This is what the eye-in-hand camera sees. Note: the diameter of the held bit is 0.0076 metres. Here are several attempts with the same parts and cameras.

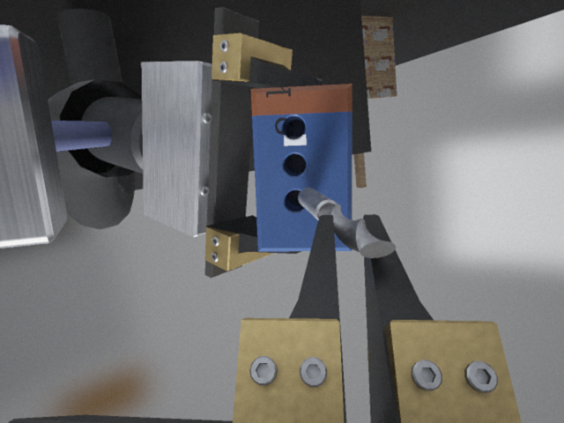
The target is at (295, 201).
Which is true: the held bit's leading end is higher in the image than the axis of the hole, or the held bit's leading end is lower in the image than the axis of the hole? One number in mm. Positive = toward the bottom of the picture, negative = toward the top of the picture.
-2.0
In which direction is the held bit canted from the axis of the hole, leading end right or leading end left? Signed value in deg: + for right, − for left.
-13
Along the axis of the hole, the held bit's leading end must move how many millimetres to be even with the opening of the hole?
Unclear when looking along the axis: probably 0 to 12 mm. A look from the side would settle it.

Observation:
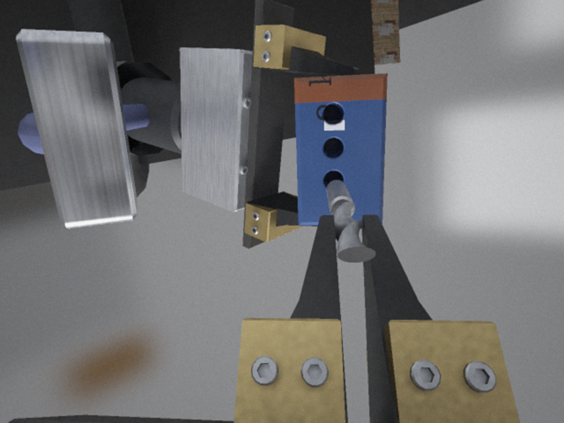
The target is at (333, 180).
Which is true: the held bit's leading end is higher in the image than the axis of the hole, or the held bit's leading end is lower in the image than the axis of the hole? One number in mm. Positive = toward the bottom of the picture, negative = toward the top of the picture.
0.0
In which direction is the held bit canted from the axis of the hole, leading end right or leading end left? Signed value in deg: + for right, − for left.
0
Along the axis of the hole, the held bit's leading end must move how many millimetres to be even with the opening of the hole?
Unclear when looking along the axis: probably 15 to 31 mm. A look from the side would settle it.
